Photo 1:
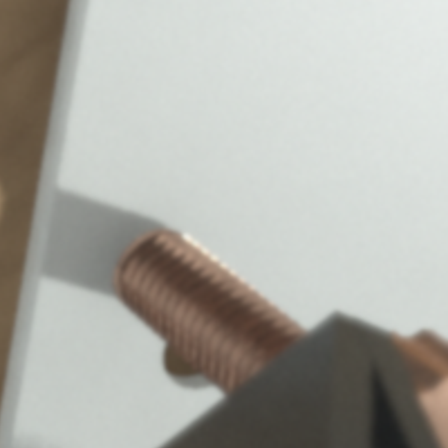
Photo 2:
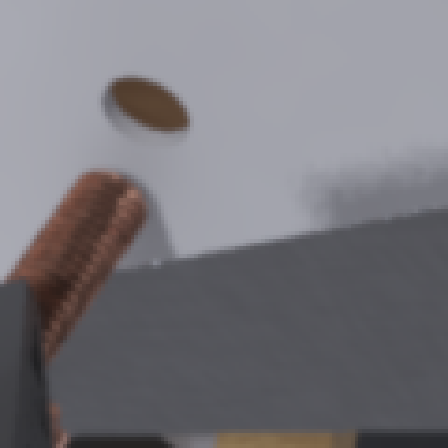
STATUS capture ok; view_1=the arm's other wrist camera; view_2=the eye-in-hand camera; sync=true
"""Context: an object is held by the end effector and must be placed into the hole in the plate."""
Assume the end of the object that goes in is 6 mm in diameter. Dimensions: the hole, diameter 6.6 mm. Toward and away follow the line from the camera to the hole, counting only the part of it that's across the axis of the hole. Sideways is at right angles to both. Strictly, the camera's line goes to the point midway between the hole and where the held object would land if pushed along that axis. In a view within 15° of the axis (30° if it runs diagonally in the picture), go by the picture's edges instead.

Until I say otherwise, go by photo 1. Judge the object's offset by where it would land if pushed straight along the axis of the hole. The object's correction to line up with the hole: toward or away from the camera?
Away
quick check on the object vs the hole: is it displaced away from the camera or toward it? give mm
toward the camera, 8.9 mm
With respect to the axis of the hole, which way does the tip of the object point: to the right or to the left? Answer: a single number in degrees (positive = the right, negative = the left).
-4
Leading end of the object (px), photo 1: (152, 268)
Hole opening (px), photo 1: (207, 347)
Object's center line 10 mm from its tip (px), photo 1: (240, 342)
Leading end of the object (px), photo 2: (112, 200)
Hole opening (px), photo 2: (145, 112)
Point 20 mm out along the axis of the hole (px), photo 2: (32, 320)
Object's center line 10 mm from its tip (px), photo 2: (49, 289)
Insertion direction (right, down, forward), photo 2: [0.41, -0.73, 0.55]
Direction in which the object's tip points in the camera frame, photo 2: [0.48, -0.66, 0.58]
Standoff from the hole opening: 1.0 mm
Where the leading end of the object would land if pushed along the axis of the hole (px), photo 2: (117, 190)
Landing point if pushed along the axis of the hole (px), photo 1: (145, 261)
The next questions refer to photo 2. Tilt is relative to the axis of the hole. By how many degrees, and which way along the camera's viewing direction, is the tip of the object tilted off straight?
3° away from the camera
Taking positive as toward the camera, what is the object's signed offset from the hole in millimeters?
-8.9 mm
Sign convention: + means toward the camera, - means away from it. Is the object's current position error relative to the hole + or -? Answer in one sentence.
The error is -.
